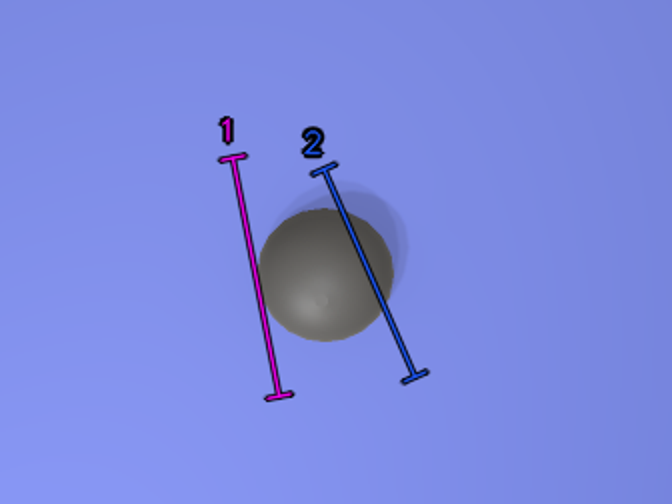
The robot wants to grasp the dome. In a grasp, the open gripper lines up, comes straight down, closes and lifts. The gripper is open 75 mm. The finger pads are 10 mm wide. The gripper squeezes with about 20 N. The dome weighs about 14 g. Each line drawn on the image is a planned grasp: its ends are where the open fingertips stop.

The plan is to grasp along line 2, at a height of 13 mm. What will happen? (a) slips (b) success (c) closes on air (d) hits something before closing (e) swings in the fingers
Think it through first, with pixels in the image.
Open fingertips: [324, 169] and [415, 376]
Way in: clear.
The fingers overlap it by 7 mm from their tips.
They meet a corner or a slope.
That's too steep for friction to hold.
Answer: a
